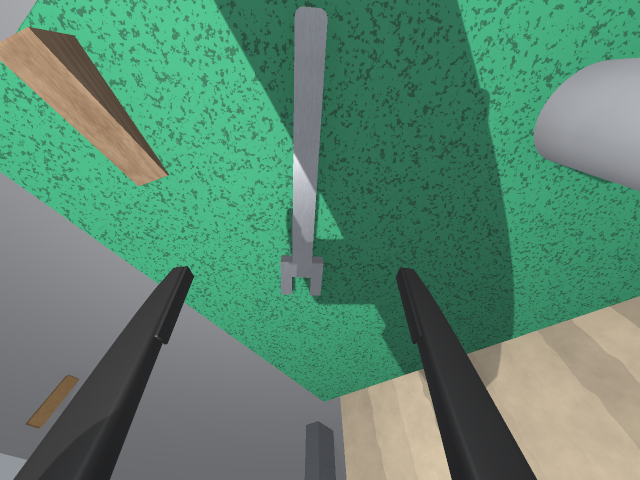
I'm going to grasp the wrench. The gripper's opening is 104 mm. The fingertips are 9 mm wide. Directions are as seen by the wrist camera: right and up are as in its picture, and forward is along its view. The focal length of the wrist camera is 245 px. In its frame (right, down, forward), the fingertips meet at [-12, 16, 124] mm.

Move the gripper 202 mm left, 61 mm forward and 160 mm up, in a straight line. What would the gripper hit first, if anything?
Nothing

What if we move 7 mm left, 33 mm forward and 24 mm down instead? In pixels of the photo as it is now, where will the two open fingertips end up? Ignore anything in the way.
[207, 301] and [369, 301]

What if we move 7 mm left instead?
[178, 270] and [384, 272]
